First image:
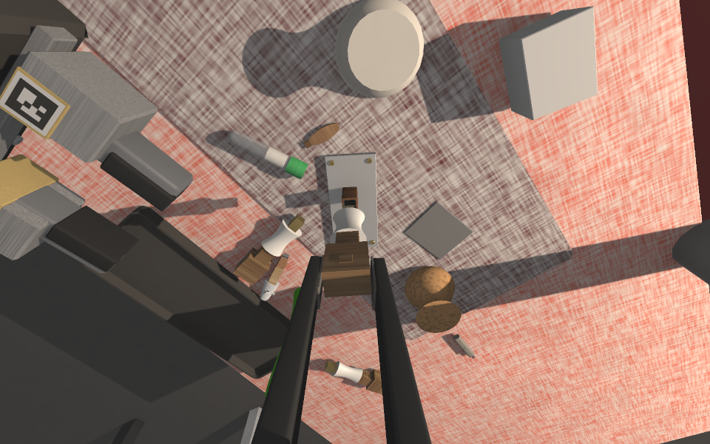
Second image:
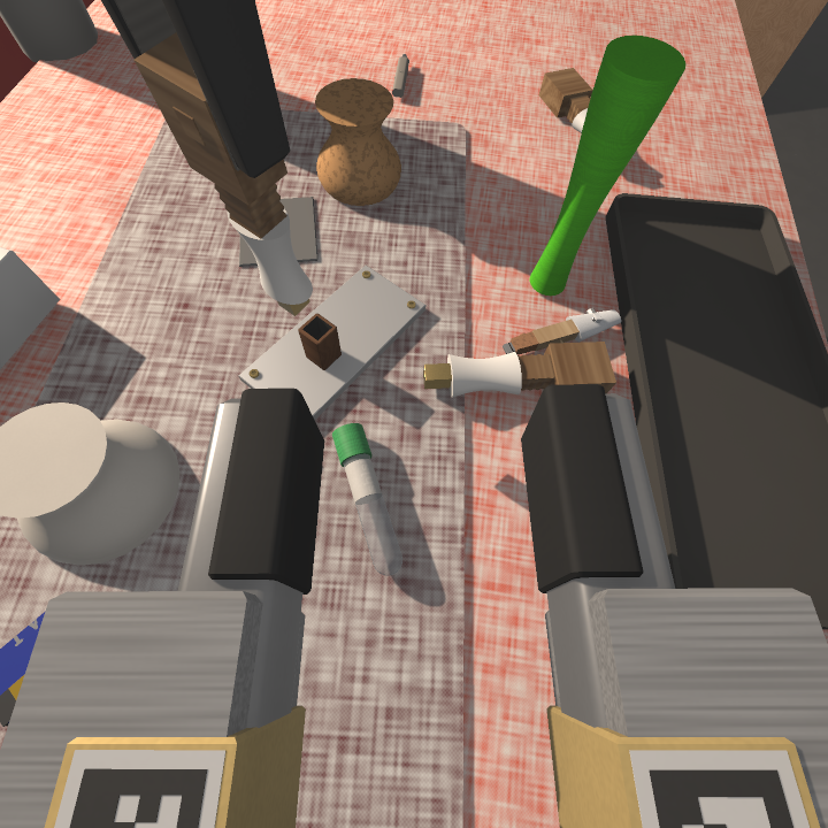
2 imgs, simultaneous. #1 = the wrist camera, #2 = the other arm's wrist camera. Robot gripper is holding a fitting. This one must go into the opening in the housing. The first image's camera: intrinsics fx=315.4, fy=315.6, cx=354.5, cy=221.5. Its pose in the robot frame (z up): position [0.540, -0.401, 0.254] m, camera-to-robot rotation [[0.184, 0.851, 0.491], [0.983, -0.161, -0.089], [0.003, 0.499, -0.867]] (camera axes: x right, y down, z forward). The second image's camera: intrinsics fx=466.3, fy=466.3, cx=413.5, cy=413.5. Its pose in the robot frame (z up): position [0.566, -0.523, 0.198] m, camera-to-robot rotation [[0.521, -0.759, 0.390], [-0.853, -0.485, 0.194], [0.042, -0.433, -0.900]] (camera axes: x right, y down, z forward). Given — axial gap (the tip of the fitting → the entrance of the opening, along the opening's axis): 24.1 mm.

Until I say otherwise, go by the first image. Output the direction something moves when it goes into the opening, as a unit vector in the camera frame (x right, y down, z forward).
[0.00, -0.50, 0.87]

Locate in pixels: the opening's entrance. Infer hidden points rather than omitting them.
(349, 205)

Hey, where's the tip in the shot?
(349, 210)

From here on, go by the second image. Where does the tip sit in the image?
(294, 304)

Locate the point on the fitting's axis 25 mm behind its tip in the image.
(277, 261)

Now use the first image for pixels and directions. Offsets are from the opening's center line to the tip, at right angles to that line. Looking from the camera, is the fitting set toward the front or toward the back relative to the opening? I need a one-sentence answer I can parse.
It is set toward the front.

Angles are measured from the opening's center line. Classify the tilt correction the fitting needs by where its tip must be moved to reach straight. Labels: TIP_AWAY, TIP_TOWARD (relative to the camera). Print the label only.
TIP_TOWARD

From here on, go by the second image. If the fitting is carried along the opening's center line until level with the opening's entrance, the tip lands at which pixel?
(304, 338)

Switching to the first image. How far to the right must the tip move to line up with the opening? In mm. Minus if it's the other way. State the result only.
0.6

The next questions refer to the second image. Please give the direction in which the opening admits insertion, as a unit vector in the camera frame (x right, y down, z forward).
[-0.04, 0.43, 0.90]

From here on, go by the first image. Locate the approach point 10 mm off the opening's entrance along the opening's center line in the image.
(349, 211)

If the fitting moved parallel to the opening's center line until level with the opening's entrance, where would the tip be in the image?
(349, 196)

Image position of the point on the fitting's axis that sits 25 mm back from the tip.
(348, 225)

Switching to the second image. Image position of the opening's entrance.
(317, 328)

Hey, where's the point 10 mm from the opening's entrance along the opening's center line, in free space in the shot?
(314, 314)

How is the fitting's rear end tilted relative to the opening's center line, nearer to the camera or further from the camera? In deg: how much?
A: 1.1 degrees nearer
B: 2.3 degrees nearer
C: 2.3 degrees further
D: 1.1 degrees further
B

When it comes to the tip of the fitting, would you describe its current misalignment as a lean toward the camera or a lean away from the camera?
Away
